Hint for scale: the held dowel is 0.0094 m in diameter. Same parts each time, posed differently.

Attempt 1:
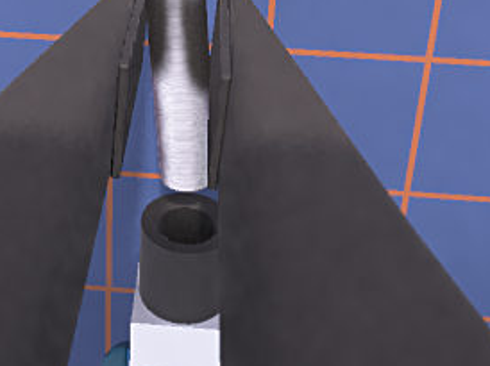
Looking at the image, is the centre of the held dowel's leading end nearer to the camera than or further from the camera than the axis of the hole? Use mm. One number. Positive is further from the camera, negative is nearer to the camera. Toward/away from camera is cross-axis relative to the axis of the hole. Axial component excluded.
-1.6
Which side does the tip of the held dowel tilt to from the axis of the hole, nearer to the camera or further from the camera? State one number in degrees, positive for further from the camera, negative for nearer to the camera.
0.6
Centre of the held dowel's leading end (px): (188, 180)

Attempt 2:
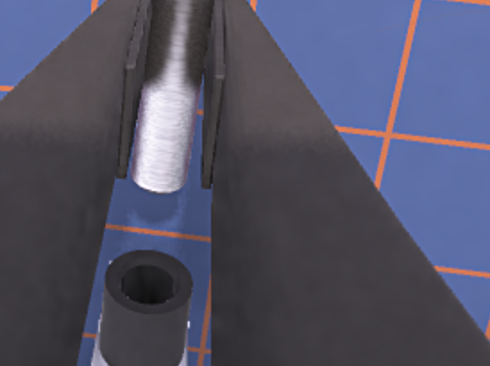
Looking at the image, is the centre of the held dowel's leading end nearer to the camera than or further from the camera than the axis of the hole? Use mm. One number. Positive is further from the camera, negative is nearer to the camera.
-4.4
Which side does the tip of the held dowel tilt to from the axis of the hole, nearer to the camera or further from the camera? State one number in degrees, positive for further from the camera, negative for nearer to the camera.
-1.8
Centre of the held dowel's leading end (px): (157, 182)

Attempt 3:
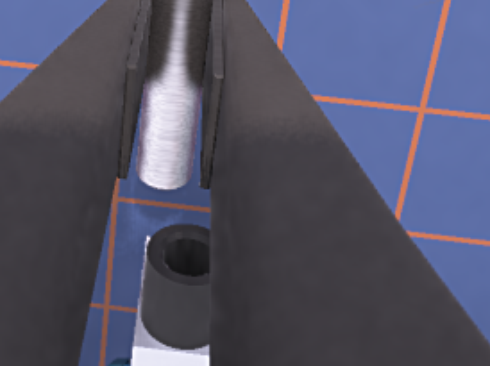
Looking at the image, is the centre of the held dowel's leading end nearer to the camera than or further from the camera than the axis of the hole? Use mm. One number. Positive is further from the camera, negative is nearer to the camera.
-6.2
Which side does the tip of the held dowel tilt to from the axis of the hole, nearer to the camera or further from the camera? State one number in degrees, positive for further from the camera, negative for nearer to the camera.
2.0
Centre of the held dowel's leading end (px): (163, 177)

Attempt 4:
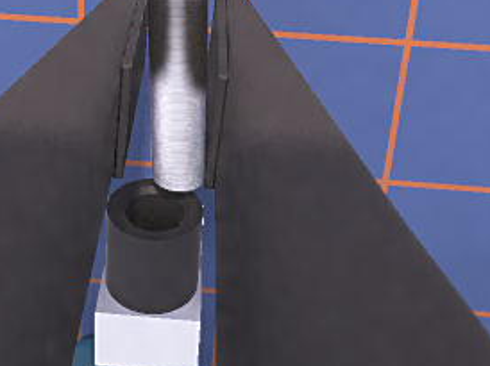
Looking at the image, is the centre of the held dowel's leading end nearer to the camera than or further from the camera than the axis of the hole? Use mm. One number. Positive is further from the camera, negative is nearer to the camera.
1.8
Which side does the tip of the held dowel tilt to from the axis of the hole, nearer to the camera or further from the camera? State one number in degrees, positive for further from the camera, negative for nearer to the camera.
0.3
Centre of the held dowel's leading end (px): (180, 180)
